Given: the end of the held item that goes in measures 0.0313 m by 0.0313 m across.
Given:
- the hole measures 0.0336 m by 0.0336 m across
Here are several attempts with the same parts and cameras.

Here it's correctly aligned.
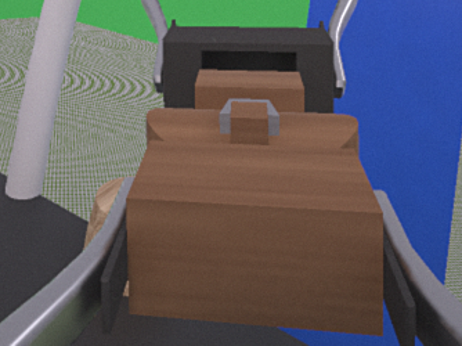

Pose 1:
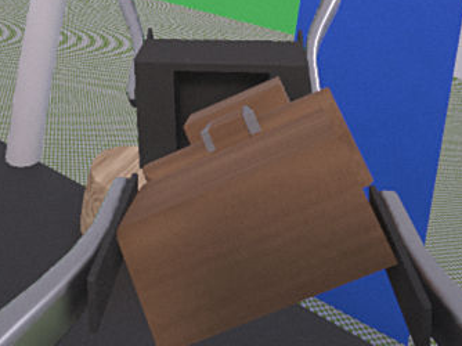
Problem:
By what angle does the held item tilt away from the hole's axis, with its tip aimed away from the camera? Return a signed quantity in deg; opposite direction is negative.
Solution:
16

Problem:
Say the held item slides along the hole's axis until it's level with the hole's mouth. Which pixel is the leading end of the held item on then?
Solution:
(254, 120)

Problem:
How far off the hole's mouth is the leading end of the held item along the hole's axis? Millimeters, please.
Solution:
12.4 mm

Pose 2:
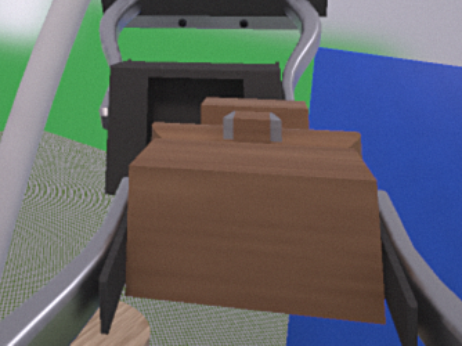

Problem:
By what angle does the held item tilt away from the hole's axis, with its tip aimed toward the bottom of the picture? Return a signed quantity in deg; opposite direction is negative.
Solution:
0

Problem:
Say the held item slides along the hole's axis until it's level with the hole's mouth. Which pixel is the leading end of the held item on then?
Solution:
(255, 144)

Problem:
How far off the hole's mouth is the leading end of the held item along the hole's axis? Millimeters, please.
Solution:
Hard to tell from nearly end-on: probably 0 to 12 mm. A side view would settle it.

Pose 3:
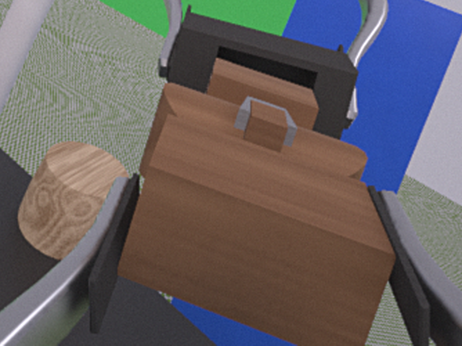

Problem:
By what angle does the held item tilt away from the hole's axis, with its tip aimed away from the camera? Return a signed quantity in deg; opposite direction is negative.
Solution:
0

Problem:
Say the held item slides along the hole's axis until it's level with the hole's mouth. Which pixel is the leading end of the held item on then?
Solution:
(248, 108)

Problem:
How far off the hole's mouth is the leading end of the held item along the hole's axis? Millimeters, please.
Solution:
6.6 mm

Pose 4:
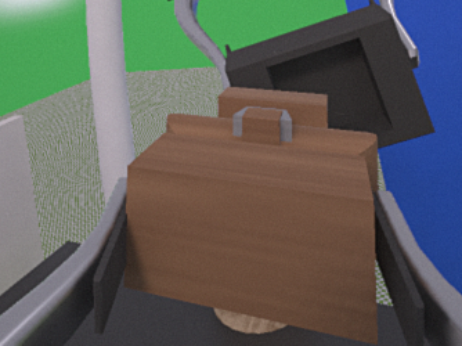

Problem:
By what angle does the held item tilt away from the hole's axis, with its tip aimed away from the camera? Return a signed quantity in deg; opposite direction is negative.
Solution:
11

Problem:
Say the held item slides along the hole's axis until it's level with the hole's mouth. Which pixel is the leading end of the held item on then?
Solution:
(273, 118)

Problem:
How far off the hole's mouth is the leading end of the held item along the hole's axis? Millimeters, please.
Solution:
15.0 mm

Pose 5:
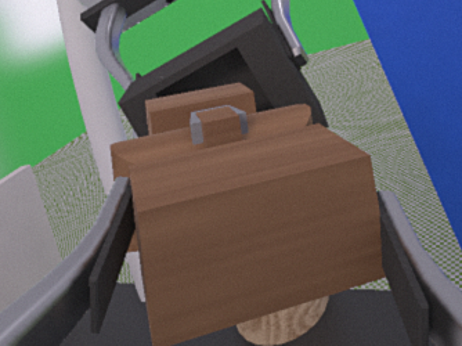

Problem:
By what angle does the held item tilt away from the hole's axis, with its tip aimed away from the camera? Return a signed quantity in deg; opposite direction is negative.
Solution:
13

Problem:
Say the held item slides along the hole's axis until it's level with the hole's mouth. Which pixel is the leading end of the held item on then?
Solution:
(202, 121)

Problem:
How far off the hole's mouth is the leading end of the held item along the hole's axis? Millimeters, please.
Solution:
12.7 mm
